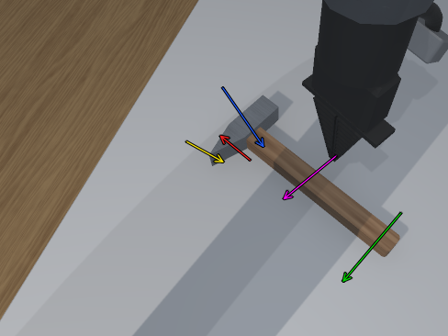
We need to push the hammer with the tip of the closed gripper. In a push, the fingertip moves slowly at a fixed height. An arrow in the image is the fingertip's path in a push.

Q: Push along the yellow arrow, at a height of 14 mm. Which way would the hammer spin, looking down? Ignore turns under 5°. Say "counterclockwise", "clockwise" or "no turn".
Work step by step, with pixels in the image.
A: The push goes from [186, 141] to [222, 161].
In the image, it goes mostly right.
The center of mass is at [255, 134].
The push's line passes below the center of mass.
Pushing right, below the center of mass, turns it counterclockwise.
Answer: counterclockwise
